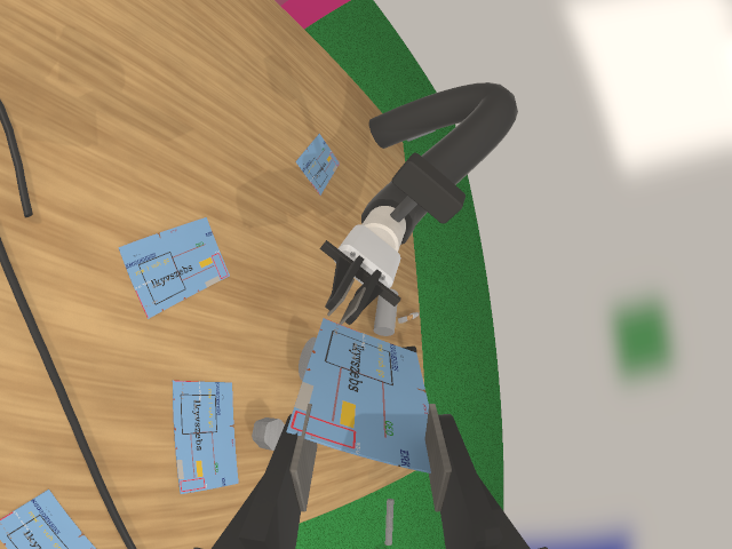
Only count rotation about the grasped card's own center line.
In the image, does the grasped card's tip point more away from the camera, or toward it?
Away
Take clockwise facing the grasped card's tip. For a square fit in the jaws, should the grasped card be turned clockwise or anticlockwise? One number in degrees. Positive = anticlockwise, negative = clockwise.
-22.8
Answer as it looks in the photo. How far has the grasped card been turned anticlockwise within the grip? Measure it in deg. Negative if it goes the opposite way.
-22.8
